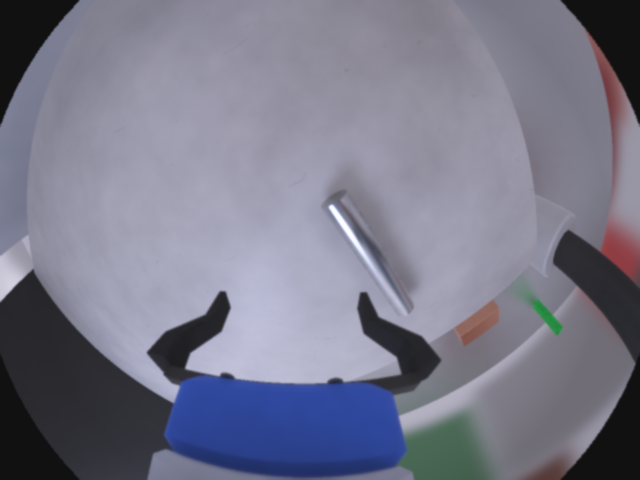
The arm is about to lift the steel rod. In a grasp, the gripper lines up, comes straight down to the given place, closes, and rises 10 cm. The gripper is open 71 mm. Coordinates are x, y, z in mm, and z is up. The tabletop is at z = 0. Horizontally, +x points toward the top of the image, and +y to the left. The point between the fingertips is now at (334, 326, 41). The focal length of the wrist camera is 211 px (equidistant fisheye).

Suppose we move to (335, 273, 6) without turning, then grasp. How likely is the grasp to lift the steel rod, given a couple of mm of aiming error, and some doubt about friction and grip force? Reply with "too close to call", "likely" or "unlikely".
likely

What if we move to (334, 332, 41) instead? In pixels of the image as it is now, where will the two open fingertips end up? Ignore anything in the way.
(219, 299) and (347, 301)

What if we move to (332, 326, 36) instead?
(232, 296) and (356, 297)

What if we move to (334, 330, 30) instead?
(227, 287) and (347, 289)

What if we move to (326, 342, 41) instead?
(208, 308) and (328, 313)

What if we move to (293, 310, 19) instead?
(271, 320) and (367, 318)

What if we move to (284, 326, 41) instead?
(247, 350) and (348, 351)

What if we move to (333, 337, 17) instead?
(223, 275) and (333, 277)
